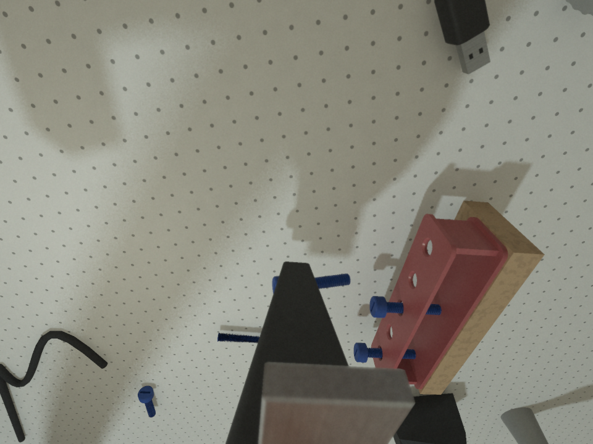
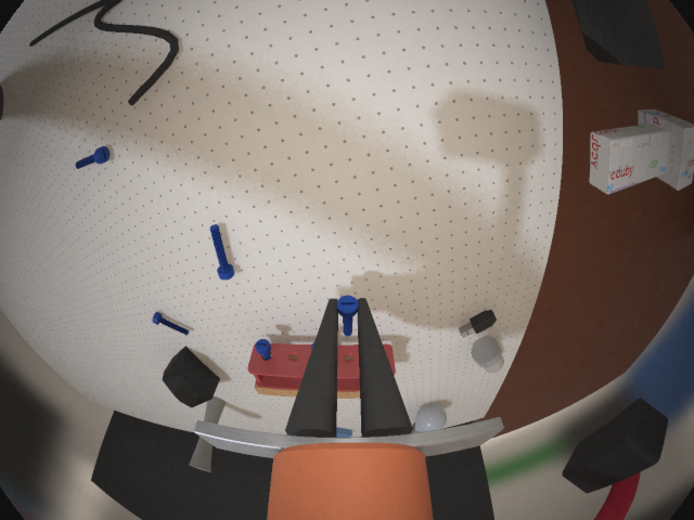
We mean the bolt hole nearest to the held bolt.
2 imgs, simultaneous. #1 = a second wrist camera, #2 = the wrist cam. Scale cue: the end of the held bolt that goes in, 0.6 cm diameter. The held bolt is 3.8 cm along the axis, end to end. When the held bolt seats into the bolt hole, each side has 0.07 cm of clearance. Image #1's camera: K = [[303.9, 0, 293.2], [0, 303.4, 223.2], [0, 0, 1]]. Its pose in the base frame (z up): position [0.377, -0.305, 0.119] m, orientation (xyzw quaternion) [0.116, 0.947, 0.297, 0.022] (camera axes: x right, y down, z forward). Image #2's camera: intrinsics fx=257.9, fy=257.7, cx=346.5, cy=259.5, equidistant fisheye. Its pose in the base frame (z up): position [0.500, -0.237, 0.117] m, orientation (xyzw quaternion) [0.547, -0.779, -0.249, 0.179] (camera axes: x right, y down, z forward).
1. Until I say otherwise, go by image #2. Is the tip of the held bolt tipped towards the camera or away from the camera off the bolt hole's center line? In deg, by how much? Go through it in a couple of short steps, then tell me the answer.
If it were straight, the held bolt would be seen about 38° from end-on
It's seen about 24° from end-on
Its rear end leans 38 - 24 = 14° towards the camera, so its tip points away from the camera
Answer: 14° away
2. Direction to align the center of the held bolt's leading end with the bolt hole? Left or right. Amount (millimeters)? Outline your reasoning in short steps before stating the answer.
Tip at (347, 332), bolt hole at (349, 358)
Gap along the axis ≈ 33.4 mm
Pushed straight in, it lands at (348, 359)
Its miss has a component of 0.9 px left
Scale that way ≈ 1.33 px/mm
Offset = 0.9 / 1.33 = 0.7 mm
Answer: 0.7 mm right
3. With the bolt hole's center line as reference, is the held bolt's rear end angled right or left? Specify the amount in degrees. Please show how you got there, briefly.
Tip at (347, 332)
30 mm back along its center line: (347, 310)
If it were straight, that would be at (347, 300)
The difference has a component of 0.1 px right
At about 1.76 px/mm, that's 0.1 / 1.76 = 0.1 mm
Its rear end leans asin(0.1 / 30) = 0° that way
Answer: 0°
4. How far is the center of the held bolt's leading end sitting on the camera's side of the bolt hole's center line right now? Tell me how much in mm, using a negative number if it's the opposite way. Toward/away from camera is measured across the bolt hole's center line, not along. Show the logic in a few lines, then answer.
Image #2: tip at (347, 332), bolt hole at (349, 358)
Image #1: tip at (348, 279), bolt hole at (412, 279)
Let g be the gap along the axis, d the offset away from image #2's camera, and s the offset to the right in image #2
s ≈ -0.7 mm
In image #2 it looks 17.0 mm out along the axis: 0.54 g + 0.84 d = 17.0
In image #1 it looks 29.9 mm out along the axis: 0.9 g + 0.32 d - 0.31 s = 29.9
Solving: g = 33.4 mm, d = -1.2 mm
Answer: 1.2
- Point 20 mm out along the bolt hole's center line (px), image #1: (374, 277)
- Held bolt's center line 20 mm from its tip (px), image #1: (310, 284)
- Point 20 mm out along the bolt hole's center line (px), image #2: (348, 342)
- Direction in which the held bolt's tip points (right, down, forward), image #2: [0.01, 0.65, 0.76]
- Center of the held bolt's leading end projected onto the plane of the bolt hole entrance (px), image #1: (412, 282)
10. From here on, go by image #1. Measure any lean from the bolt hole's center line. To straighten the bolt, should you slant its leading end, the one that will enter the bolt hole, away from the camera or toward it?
toward
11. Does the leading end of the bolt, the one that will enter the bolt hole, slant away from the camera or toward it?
away
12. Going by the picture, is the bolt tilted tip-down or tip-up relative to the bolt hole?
tip-up
